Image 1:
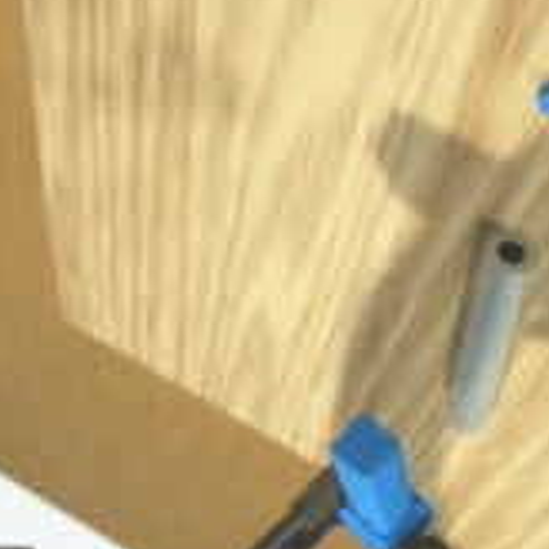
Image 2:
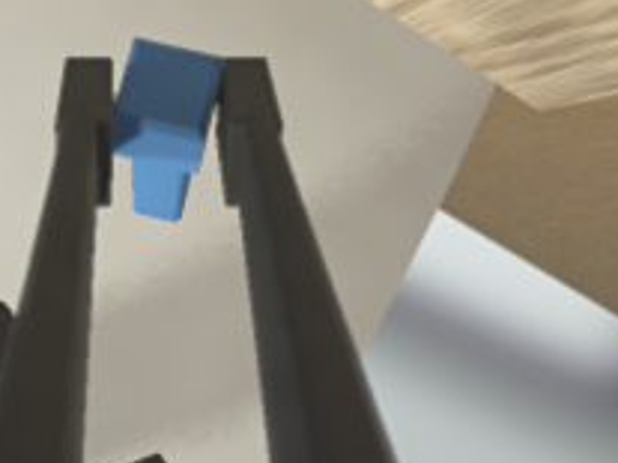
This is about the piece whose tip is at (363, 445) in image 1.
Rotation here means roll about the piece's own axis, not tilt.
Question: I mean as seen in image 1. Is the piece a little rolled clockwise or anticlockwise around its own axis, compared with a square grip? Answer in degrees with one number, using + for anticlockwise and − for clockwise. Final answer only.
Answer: 14

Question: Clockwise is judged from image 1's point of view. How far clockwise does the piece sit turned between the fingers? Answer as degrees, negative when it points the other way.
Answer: -14
